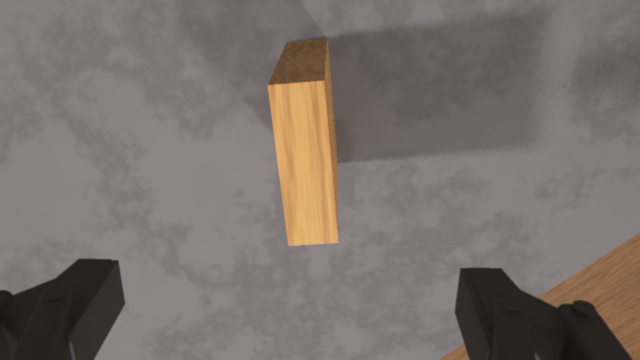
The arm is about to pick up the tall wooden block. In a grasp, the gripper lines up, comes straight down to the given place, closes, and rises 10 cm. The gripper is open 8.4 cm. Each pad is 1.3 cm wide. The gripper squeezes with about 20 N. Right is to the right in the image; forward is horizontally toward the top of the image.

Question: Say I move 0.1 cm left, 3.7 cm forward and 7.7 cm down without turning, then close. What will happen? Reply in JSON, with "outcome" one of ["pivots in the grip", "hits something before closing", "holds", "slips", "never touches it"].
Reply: {"outcome": "holds"}

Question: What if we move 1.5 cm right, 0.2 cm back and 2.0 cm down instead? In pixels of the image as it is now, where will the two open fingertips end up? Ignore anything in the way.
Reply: [201, 248] and [496, 255]

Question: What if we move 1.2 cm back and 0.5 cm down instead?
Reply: [135, 307] and [448, 315]

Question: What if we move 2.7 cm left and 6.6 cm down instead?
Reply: [112, 176] and [345, 180]
